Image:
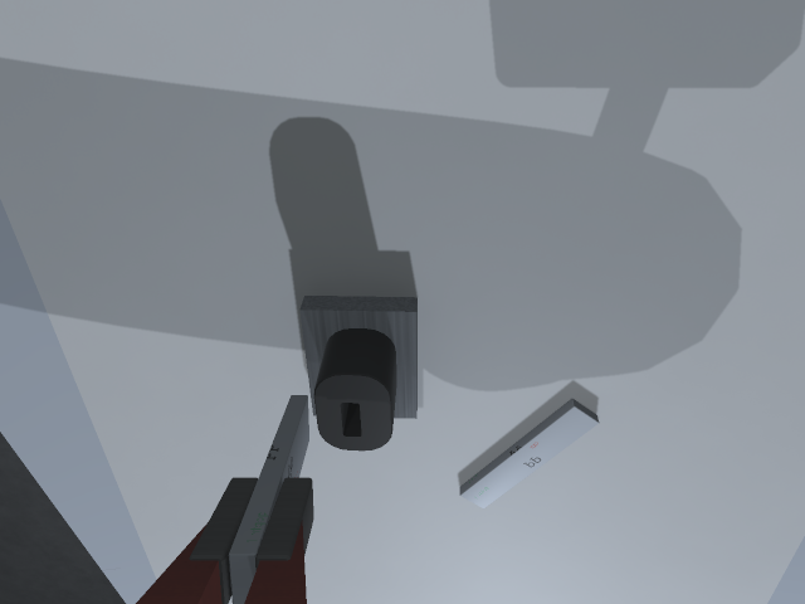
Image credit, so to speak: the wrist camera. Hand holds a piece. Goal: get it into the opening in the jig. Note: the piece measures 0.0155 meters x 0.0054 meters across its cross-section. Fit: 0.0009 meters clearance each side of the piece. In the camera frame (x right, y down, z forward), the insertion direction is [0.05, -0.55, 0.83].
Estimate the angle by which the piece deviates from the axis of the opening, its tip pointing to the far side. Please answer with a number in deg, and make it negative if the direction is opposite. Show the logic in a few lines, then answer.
If it were straight, the piece would be seen about 46° from end-on
It's seen about 27° from end-on
Its tail end leans 46 - 27 = 19° to the near side, so its tip points to the far side
Answer: 19
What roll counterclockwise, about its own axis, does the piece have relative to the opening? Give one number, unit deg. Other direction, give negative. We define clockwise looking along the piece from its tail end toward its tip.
-1
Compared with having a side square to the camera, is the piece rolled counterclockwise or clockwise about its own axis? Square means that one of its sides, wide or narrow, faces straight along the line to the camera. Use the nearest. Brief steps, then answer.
Across its tip, its midline runs from (291, 417) to (308, 417)
Square to the camera, that would run from (292, 415) to (308, 420)
So it's rolled about 19° counterclockwise
Answer: counterclockwise
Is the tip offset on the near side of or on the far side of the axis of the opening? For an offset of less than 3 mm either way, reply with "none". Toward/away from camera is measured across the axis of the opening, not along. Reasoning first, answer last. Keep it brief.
Tip at (300, 417), opening at (351, 420)
Gap along the axis ≈ 25.1 mm
Pushed straight in, it lands at (314, 366)
Its miss has a component of 45.0 px to the near side
Scale that way ≈ 2.06 px/mm
Offset = 45.0 / 2.06 = 21.8 mm
Answer: near side
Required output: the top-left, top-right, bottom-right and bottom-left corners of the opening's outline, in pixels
(340, 402), (359, 403), (361, 436), (343, 436)
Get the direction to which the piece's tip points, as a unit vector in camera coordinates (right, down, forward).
[-0.02, -0.26, 0.97]
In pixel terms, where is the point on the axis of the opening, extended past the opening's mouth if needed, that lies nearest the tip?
(342, 473)
